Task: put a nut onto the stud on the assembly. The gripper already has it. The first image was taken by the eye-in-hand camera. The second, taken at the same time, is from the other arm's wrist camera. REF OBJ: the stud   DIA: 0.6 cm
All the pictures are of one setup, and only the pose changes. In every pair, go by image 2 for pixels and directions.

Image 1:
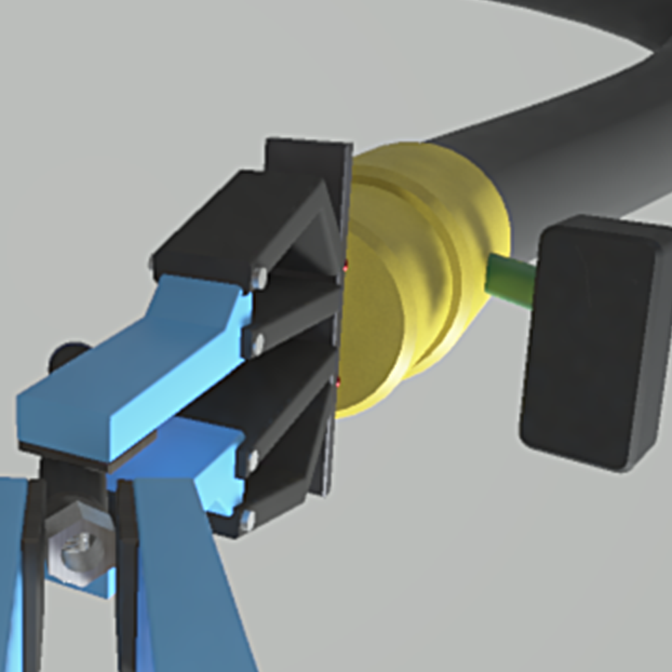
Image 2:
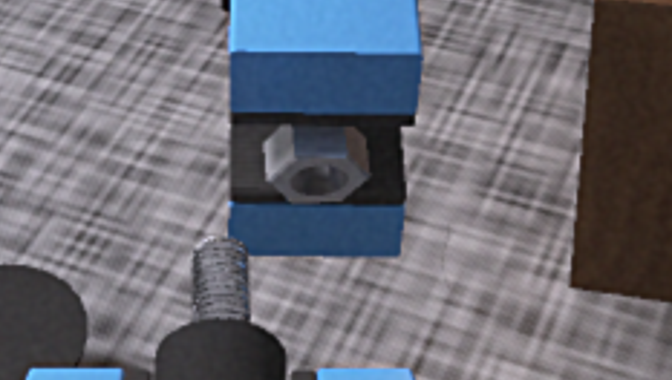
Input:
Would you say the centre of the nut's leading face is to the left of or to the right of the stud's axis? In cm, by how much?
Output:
Right, 1.05 cm

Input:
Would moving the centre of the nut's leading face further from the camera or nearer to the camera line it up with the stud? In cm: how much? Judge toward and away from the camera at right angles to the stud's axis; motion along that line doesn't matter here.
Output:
Further, 0.06 cm

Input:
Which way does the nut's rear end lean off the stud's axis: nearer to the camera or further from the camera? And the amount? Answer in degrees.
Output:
Nearer, 11°

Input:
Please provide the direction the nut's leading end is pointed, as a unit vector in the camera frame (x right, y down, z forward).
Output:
[0.05, 0.80, -0.60]

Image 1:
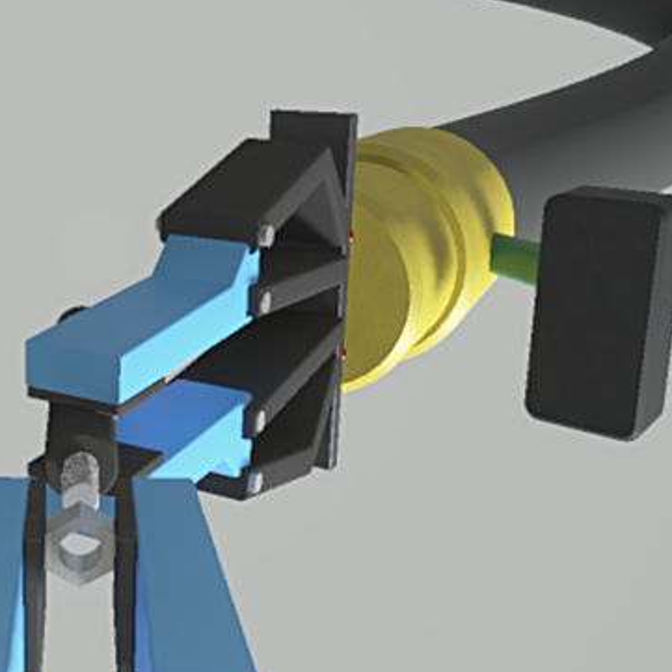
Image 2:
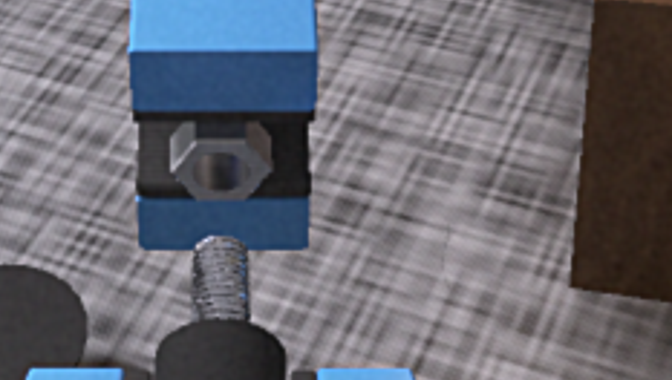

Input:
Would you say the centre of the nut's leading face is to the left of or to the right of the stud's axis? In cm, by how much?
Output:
0.00 cm

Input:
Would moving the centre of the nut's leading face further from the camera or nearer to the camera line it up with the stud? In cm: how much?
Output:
0.00 cm

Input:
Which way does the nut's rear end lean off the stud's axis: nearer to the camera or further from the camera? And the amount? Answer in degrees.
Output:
0°

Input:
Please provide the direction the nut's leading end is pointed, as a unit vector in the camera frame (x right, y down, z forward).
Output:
[0.00, 0.68, -0.74]

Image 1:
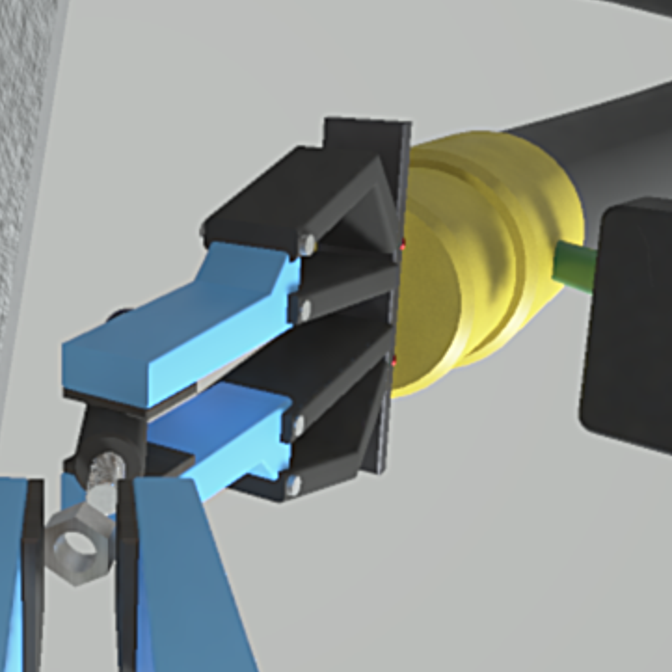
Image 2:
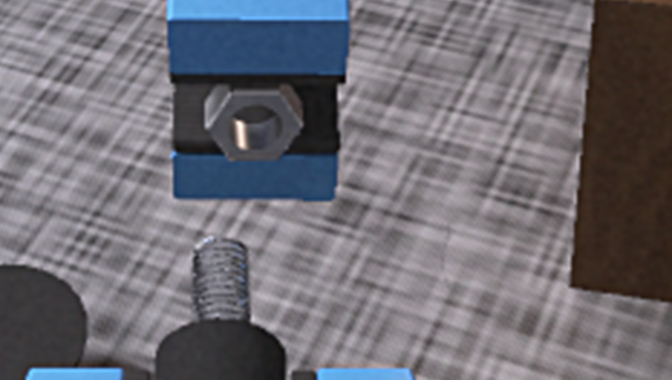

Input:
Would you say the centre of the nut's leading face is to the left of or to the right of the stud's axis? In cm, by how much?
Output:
Right, 0.38 cm

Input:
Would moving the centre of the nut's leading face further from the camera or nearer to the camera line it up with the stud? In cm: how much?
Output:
Nearer, 0.15 cm

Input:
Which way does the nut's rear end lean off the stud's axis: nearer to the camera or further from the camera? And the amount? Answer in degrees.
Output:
Further, 11°

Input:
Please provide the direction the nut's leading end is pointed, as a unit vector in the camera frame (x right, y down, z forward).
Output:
[0.02, 0.52, -0.85]

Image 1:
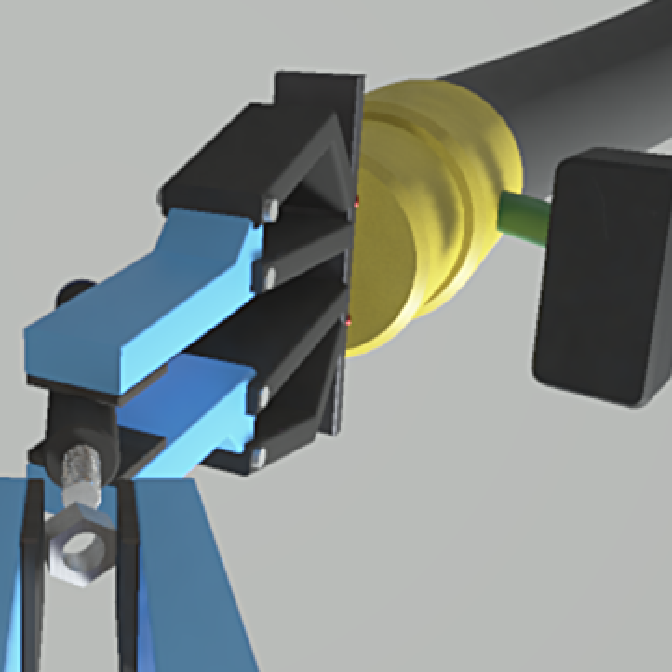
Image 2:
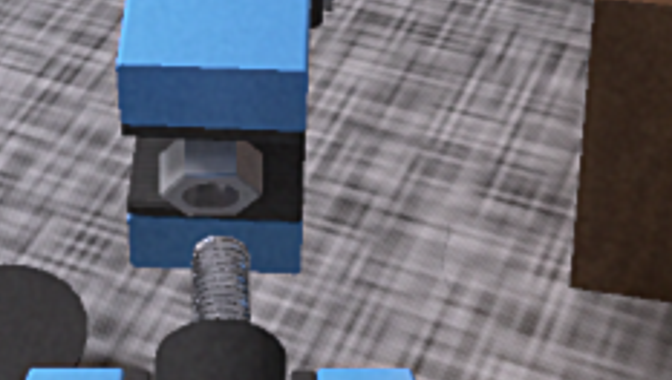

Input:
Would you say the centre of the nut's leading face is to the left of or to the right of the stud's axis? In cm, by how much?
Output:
Left, 0.10 cm

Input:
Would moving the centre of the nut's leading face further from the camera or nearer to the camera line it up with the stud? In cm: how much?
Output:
Nearer, 0.09 cm

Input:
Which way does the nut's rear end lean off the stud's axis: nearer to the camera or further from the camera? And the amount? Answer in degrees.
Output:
Nearer, 15°

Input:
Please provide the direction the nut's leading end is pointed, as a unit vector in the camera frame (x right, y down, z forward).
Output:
[0.01, 0.84, -0.54]

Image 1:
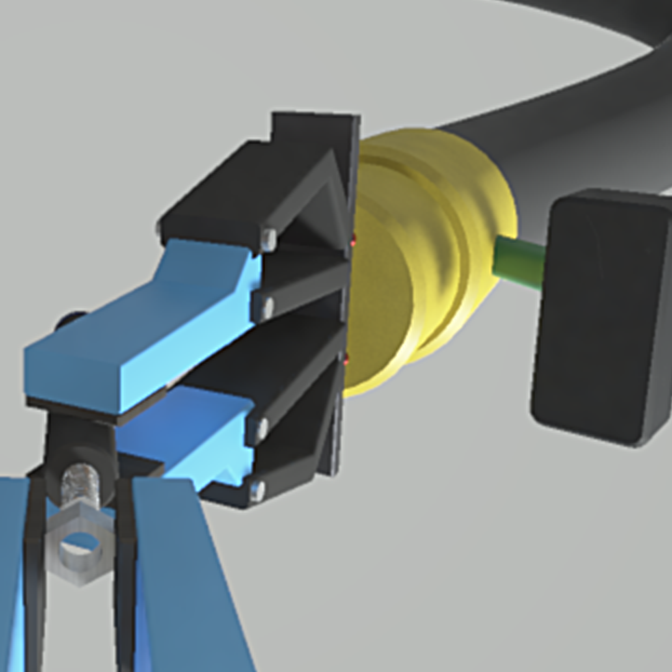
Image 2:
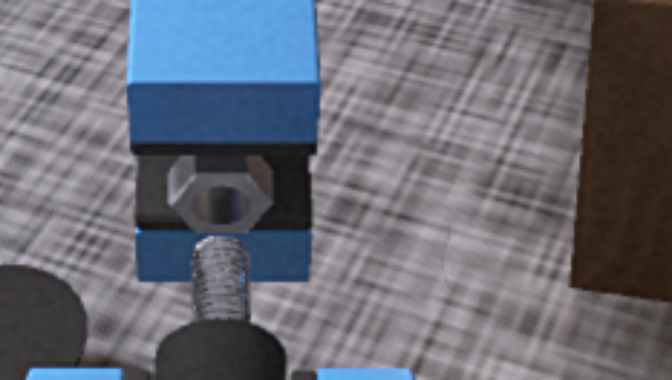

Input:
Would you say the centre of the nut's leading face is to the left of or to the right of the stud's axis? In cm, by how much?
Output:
0.00 cm

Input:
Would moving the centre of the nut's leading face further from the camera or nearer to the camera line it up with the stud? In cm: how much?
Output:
0.00 cm

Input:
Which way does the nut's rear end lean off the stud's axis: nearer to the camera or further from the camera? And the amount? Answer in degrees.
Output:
0°

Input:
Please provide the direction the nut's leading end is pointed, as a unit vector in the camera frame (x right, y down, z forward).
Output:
[0.00, 0.67, -0.74]

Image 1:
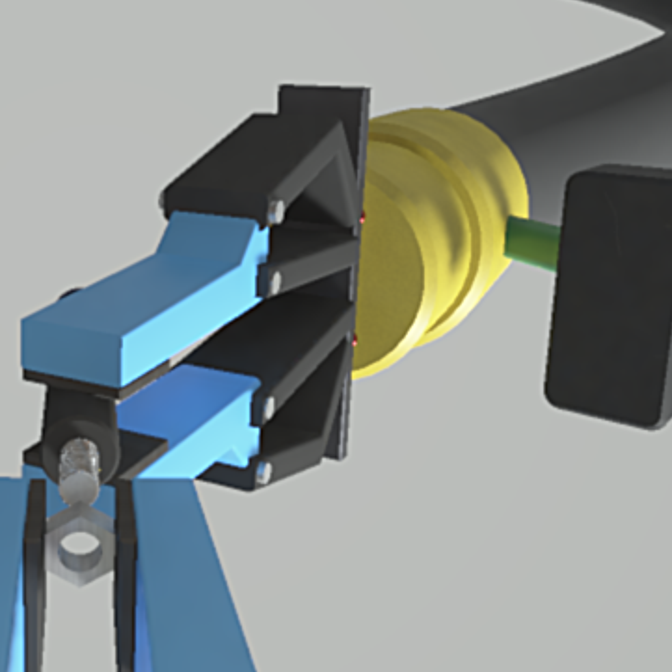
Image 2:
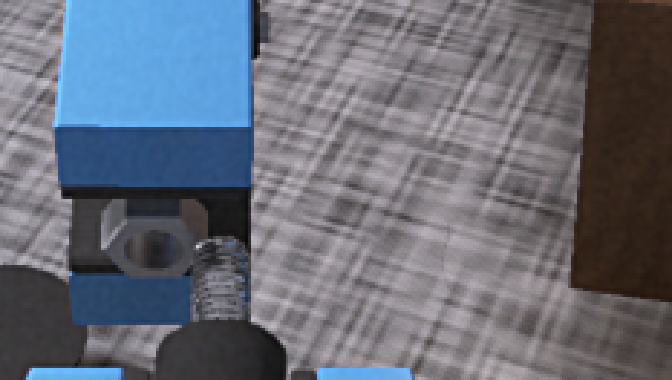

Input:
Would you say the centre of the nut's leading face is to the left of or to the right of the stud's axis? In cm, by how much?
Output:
Left, 0.69 cm

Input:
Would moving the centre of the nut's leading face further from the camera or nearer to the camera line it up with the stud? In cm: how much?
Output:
0.00 cm

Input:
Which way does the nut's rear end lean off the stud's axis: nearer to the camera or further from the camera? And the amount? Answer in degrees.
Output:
0°

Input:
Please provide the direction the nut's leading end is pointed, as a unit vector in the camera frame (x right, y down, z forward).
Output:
[0.01, 0.68, -0.74]
